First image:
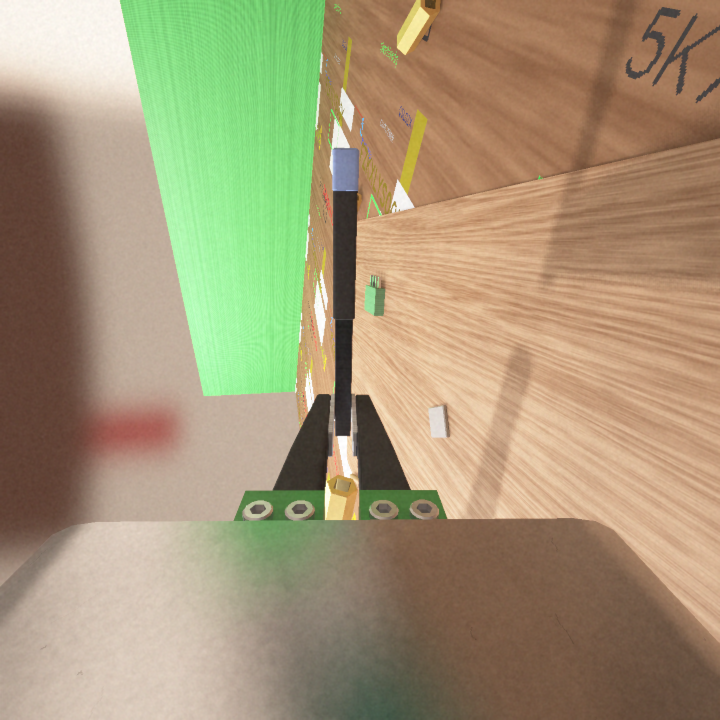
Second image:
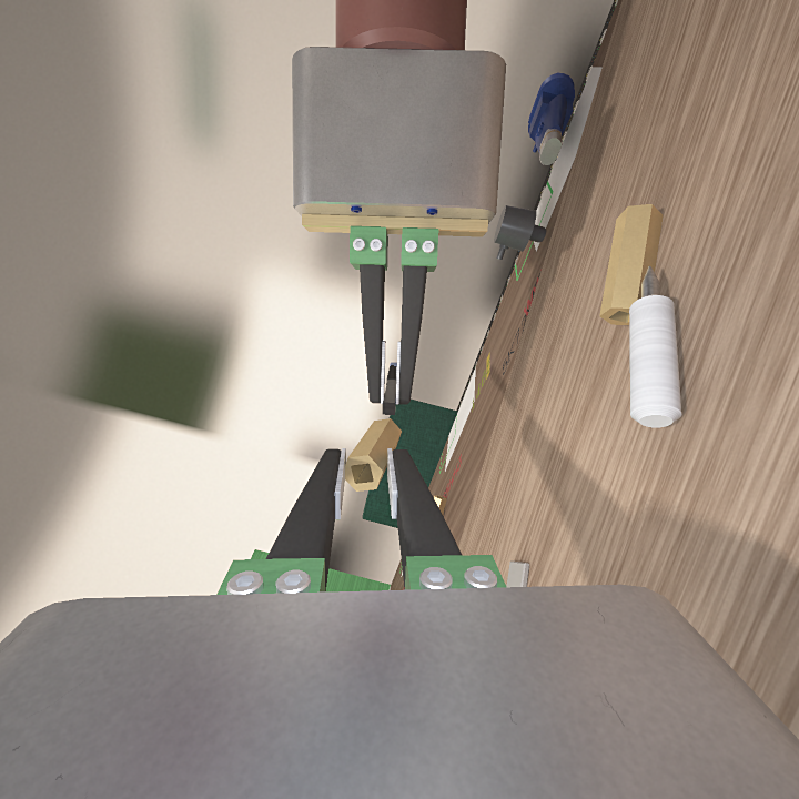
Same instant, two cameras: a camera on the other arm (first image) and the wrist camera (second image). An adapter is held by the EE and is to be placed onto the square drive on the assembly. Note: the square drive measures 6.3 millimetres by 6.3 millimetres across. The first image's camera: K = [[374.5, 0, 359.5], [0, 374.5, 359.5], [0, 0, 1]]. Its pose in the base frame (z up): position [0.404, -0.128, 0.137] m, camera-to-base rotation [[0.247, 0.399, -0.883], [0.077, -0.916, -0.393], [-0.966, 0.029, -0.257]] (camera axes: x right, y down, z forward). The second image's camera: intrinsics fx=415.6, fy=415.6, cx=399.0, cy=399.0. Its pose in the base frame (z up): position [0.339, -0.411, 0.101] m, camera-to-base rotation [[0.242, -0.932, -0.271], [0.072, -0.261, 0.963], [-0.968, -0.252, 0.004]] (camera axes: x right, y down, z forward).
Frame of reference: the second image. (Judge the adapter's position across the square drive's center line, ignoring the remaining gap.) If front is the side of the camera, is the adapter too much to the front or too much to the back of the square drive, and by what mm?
Too much to the back, 1.7 mm.
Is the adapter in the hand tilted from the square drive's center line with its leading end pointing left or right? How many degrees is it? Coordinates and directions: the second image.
Right, 8 degrees
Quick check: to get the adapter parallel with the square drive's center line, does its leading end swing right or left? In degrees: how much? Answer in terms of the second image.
Left, 8 degrees
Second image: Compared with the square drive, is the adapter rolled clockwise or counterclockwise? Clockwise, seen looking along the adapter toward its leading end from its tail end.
Counterclockwise
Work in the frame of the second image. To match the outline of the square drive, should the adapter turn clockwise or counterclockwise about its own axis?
Clockwise
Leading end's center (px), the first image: (342, 485)
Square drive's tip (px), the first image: (342, 431)
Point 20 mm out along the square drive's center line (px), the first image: (342, 470)
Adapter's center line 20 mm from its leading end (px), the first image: (335, 518)
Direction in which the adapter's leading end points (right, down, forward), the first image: [0.17, -0.90, -0.40]
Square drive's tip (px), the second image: (388, 408)
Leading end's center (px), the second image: (385, 433)
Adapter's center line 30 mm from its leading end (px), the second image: (368, 462)
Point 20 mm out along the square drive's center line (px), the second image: (386, 421)
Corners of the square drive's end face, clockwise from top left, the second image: (382, 402), (395, 402), (395, 415), (382, 414)
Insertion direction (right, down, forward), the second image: [0.02, -0.27, 0.96]
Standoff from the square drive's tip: 29.8 mm
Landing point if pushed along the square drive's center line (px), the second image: (388, 412)
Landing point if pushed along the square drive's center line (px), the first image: (342, 429)
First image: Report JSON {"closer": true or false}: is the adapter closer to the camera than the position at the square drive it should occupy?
{"closer": false}
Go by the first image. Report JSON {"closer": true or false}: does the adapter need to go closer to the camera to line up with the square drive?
{"closer": true}
